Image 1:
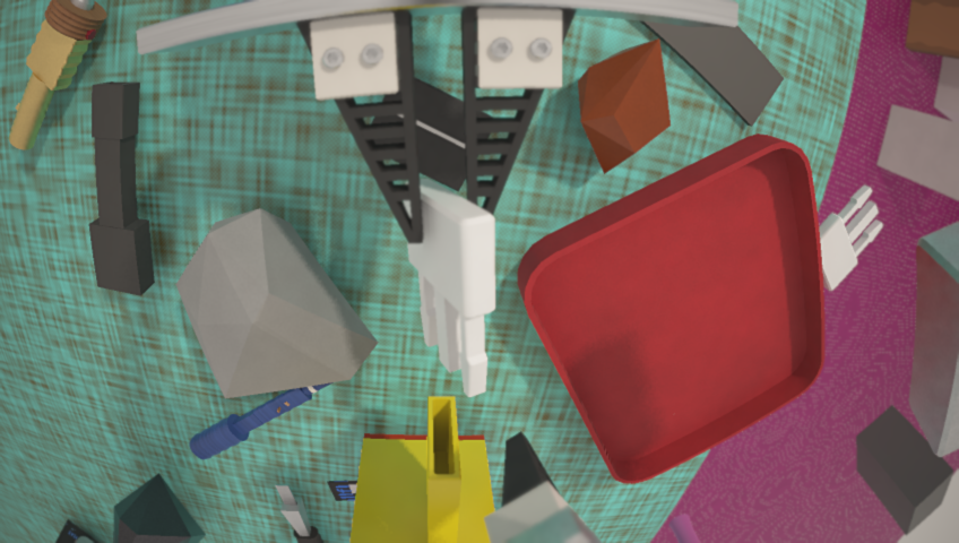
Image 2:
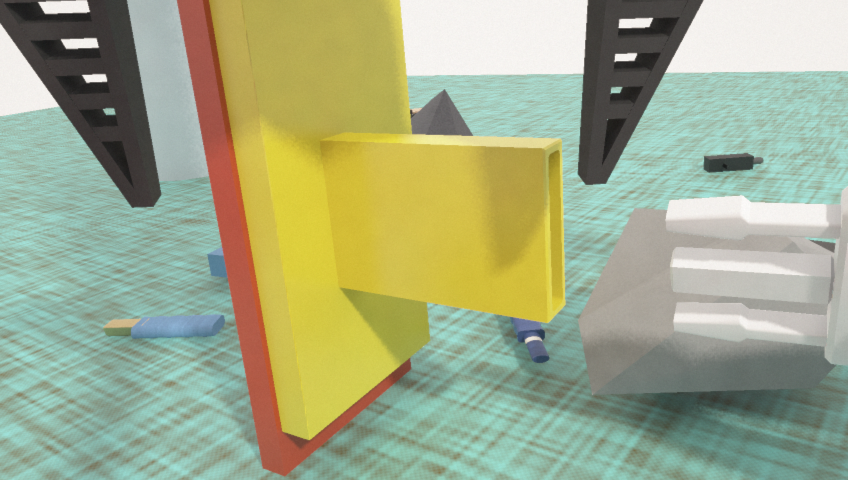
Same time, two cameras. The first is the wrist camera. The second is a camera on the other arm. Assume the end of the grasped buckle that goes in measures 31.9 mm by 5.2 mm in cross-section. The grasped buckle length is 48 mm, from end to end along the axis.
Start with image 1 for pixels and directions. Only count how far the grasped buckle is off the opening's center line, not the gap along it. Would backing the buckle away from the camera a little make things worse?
Yes

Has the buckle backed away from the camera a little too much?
Yes

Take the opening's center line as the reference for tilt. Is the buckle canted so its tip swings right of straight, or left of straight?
Right

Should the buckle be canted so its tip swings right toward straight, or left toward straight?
Left

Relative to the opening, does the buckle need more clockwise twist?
Yes.

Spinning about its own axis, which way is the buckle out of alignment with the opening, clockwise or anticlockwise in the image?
It's out anticlockwise.

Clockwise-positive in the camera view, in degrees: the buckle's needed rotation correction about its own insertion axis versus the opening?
24°

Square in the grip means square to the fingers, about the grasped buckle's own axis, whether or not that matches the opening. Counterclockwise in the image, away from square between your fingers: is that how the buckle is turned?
Yes

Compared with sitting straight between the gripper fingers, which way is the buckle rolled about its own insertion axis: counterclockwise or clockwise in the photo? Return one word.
counterclockwise

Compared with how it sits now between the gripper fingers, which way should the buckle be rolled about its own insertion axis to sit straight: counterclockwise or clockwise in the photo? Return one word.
clockwise

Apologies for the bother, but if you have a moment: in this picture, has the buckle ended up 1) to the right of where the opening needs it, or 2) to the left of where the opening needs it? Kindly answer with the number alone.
1

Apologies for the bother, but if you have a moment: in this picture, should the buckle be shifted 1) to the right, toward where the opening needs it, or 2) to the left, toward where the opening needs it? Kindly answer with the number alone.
2

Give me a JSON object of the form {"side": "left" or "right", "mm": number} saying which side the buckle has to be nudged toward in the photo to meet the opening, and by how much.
{"side": "left", "mm": 2}
